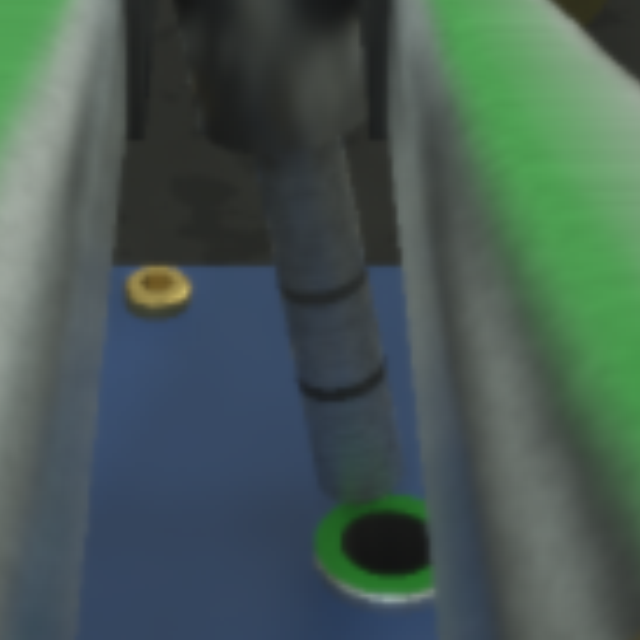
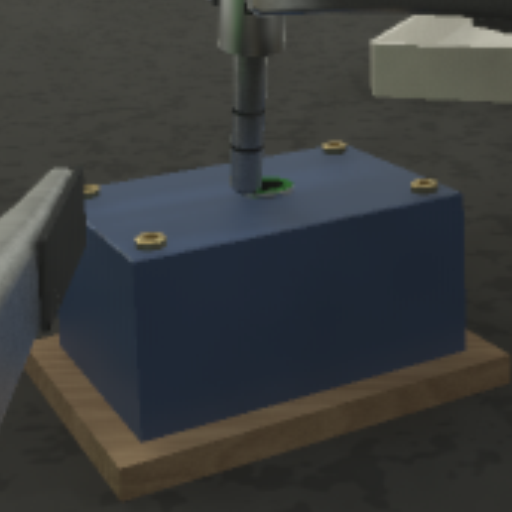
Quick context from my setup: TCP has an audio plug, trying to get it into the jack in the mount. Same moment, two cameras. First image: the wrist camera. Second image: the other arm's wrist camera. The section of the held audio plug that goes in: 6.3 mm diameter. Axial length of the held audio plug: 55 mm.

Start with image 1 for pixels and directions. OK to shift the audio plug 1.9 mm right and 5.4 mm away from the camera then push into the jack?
No. That move goes the wrong way. Swing the audio plug's upper end 10 degrees right, pivoting on its tip. Move the audio plug 1.9 mm right and 5.4 mm towards the camera. Then guide it straight in.
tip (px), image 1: (363, 484)
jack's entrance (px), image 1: (390, 543)
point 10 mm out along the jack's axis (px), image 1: (391, 414)
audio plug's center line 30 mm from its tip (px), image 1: (289, 104)
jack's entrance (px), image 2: (267, 185)
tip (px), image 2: (245, 188)
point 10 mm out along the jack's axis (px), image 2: (265, 136)
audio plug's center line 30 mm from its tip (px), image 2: (251, 45)
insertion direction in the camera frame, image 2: [0.03, 0.99, 0.10]
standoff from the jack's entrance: 0.5 mm
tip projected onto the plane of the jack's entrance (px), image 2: (245, 191)
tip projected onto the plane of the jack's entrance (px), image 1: (363, 491)
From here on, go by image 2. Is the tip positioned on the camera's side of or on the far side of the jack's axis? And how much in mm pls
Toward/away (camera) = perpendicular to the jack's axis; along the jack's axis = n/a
camera's side, 3.8 mm
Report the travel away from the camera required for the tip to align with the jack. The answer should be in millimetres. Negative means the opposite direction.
3.8
